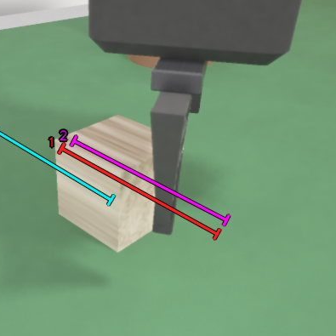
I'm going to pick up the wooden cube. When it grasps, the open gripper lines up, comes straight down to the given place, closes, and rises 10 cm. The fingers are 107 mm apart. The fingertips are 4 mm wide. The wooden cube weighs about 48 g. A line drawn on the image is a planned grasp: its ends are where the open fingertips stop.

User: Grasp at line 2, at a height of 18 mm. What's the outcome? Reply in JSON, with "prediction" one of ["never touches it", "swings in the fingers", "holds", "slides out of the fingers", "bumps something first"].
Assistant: {"prediction": "holds"}
